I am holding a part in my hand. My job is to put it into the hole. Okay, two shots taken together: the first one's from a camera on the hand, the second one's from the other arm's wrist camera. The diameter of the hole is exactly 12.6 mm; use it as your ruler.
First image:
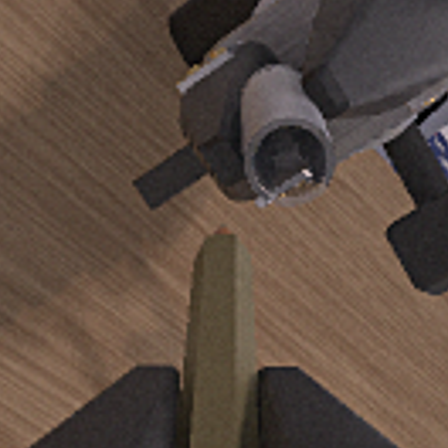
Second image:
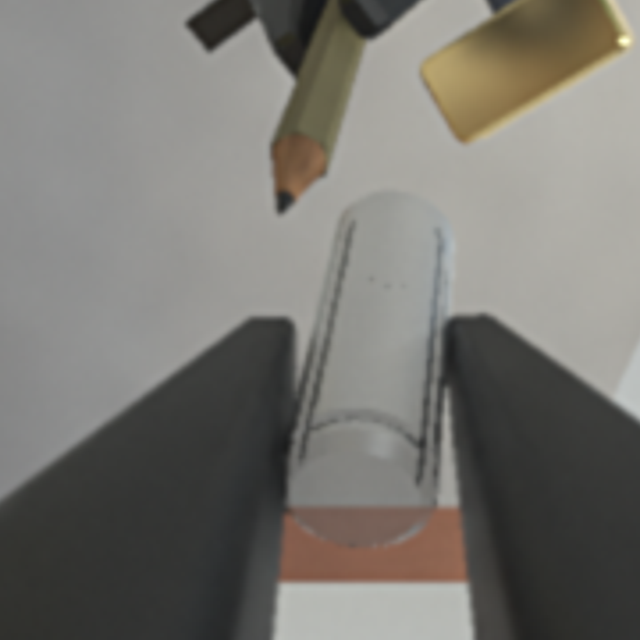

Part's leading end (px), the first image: (223, 227)
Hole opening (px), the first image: (289, 162)
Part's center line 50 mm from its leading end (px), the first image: (220, 344)
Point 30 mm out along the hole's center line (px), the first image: (300, 218)
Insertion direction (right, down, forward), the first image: [-0.01, -0.42, 0.91]
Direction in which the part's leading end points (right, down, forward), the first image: [-0.01, -0.40, 0.92]
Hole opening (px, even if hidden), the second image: (394, 243)
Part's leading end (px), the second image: (280, 212)
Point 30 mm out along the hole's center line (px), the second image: (409, 141)
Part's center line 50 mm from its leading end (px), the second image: (329, 71)
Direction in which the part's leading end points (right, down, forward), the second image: [-0.09, 0.55, -0.83]
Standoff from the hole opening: 3.5 mm
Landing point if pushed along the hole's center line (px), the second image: (275, 226)
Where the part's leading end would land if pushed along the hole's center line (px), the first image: (223, 221)

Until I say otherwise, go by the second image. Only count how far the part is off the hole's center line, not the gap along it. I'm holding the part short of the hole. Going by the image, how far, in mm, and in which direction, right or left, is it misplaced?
15.5 mm, left

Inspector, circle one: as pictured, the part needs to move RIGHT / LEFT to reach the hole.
Right

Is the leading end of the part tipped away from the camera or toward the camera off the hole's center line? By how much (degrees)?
Toward, 1°

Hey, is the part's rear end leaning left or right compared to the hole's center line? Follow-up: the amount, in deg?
Right, 1°

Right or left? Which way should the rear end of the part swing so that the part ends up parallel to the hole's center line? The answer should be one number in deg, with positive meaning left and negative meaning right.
+1
